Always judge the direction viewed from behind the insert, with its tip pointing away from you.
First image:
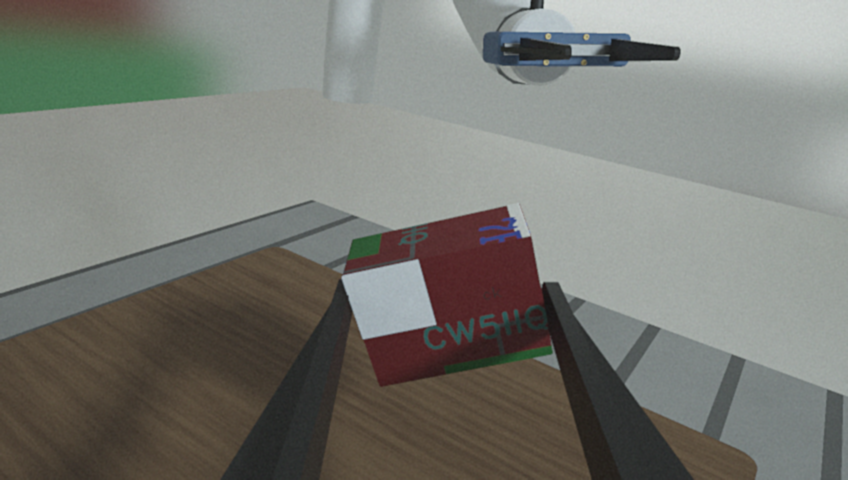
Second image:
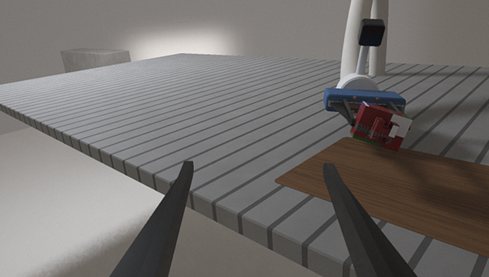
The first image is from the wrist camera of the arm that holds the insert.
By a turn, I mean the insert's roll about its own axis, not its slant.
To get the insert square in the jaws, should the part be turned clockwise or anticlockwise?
Clockwise
